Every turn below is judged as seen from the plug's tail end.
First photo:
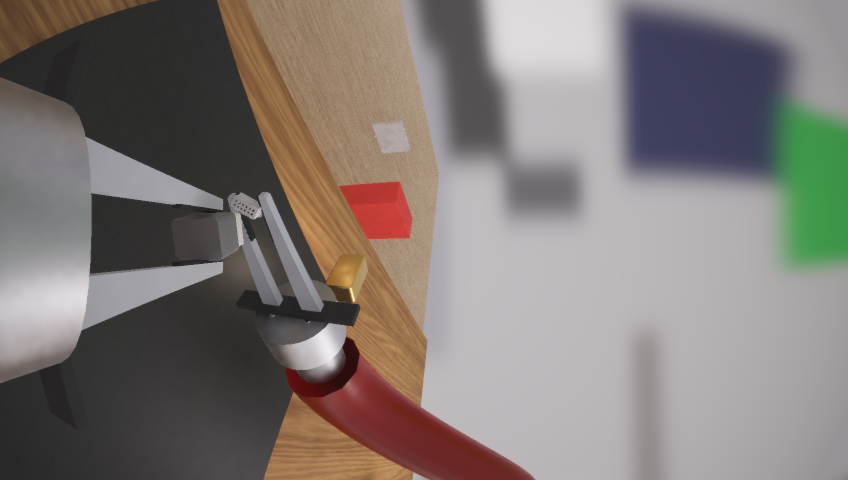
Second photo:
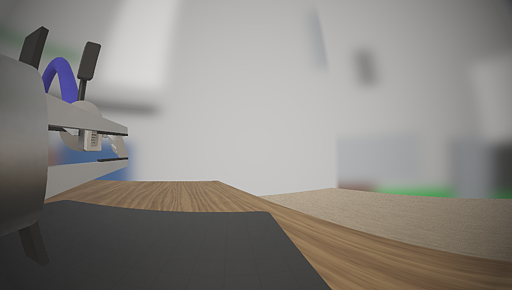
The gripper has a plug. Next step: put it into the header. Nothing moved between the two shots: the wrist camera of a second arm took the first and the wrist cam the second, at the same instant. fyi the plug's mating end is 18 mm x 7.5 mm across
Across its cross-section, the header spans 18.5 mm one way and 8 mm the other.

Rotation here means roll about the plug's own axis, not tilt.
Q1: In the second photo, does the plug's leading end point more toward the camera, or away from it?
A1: Away
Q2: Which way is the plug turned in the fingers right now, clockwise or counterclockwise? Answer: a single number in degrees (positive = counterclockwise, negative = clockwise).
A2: 31
